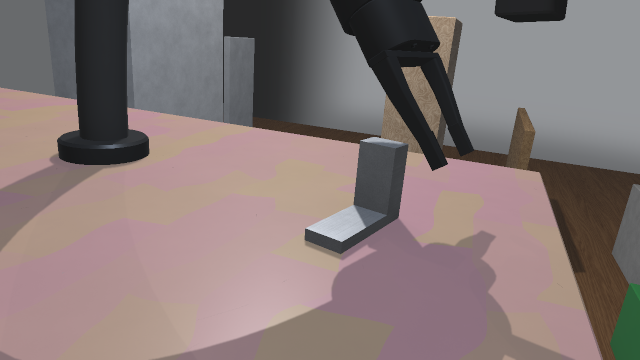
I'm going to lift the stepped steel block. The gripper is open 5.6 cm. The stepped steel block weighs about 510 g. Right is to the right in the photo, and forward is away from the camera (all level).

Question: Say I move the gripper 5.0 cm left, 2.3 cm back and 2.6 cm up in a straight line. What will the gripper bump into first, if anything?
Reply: Nothing
